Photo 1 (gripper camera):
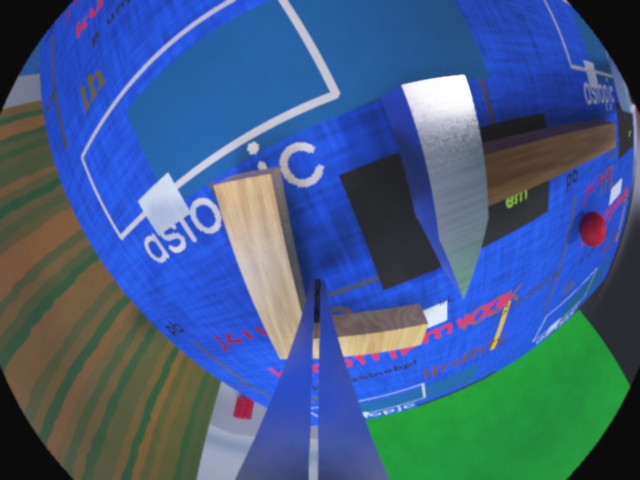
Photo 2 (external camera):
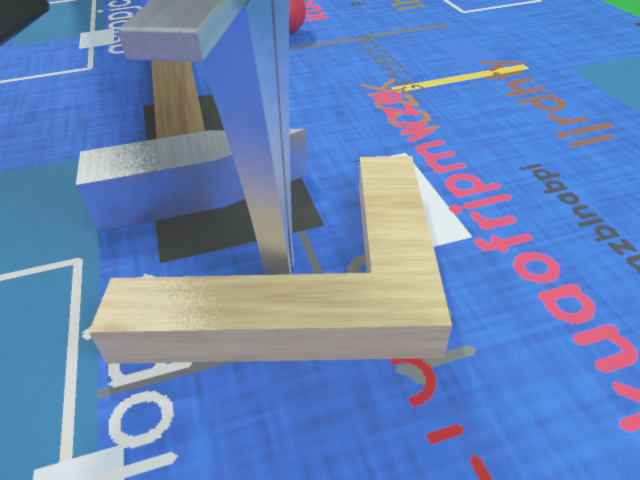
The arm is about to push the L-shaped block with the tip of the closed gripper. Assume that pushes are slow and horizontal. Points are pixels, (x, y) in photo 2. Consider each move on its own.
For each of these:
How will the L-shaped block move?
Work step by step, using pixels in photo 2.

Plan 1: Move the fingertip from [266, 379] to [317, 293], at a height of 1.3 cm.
Center of mass: [324, 277]
Looking along the push, its line passes 0.2 cm right of the center of mass.
That leaves almost no lever to turn it.
Answer: It slides along with almost no turn.

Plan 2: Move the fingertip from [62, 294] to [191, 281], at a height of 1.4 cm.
Center of mass: [324, 277]
Looking along the push, its line passes 0.2 cm left of the center of mass.
That leaves almost no lever to turn it.
Answer: It slides along with almost no turn.

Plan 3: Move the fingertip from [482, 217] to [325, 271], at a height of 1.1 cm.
Center of mass: [324, 277]
Looking along the push, its line passes 0.1 cm right of the center of mass.
That leaves almost no lever to turn it.
Answer: It slides along with almost no turn.
